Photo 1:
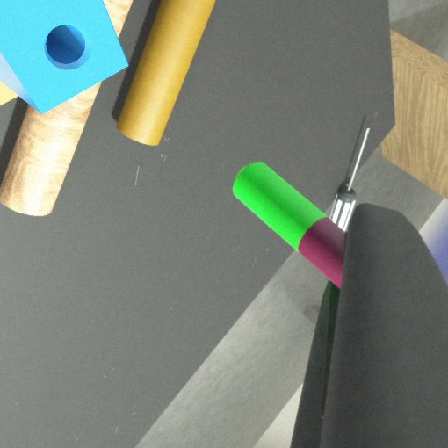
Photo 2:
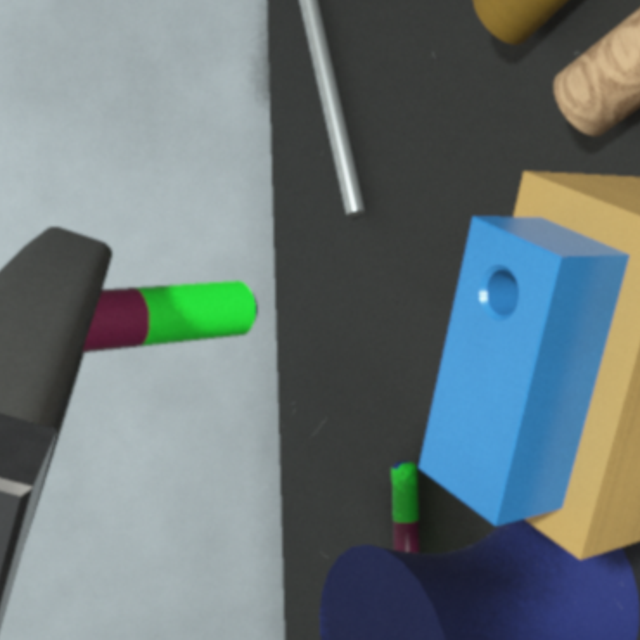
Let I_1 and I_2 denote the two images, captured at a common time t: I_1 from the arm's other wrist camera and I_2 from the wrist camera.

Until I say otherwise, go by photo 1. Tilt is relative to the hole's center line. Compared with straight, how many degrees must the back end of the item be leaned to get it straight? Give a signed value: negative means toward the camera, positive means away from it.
+2°
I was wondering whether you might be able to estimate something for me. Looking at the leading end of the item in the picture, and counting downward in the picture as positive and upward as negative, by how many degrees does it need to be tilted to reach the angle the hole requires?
+4°
